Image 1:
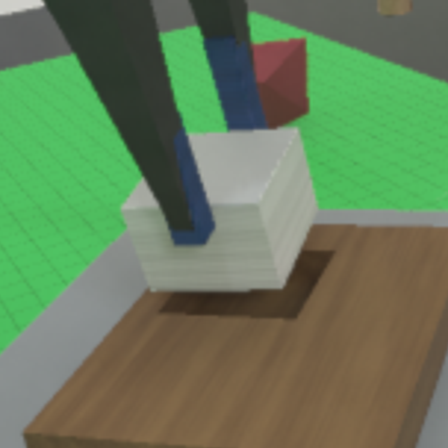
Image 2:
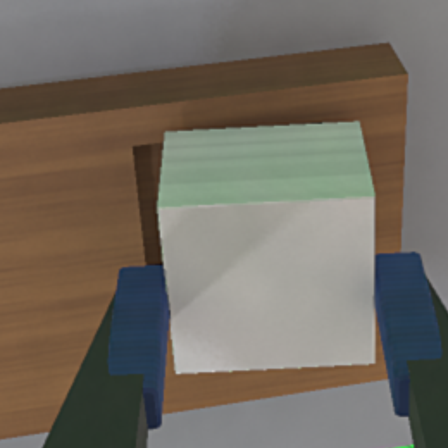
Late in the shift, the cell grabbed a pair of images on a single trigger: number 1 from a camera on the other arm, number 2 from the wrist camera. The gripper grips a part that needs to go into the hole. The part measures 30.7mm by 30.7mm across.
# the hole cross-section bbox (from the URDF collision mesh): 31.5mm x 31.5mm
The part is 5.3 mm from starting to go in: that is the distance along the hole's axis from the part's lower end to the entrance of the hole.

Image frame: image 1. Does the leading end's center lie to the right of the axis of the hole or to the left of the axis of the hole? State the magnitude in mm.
1.6 mm left
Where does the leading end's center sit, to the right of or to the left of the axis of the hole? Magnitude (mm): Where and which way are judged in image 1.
1.6 mm left
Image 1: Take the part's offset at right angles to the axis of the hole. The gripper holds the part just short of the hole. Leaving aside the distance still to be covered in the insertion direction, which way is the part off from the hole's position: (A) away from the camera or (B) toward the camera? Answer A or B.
A
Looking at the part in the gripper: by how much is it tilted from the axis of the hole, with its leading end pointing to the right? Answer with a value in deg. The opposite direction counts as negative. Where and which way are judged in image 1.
6
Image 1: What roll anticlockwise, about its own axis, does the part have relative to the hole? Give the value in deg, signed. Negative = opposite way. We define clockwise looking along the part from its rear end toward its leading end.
0
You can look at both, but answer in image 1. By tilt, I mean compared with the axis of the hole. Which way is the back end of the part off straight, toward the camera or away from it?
Toward the camera, by 7°.
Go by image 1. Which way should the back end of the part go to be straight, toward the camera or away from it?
Away from the camera, by 7°.
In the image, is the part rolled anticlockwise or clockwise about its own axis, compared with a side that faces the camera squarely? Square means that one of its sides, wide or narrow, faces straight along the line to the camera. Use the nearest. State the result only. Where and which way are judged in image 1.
clockwise
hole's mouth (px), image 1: (250, 280)
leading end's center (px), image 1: (237, 249)
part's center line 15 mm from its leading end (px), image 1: (220, 193)
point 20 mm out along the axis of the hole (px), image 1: (236, 199)
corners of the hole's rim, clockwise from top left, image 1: (210, 247), (336, 250), (295, 319), (156, 313)
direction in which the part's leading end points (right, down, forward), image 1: [0.19, 0.82, 0.55]
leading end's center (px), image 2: (266, 207)
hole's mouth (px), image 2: (233, 211)
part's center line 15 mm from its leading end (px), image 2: (269, 261)
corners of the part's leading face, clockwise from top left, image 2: (165, 131), (359, 120), (360, 277), (181, 286)
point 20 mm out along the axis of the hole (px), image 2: (253, 287)
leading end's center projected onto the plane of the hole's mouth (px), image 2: (260, 188)
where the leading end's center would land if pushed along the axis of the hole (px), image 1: (240, 270)
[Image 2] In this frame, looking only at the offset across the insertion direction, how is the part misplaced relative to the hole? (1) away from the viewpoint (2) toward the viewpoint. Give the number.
2
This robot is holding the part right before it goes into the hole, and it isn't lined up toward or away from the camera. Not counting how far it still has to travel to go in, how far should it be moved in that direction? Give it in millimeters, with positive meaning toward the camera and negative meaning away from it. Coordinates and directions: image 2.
-3.0 mm
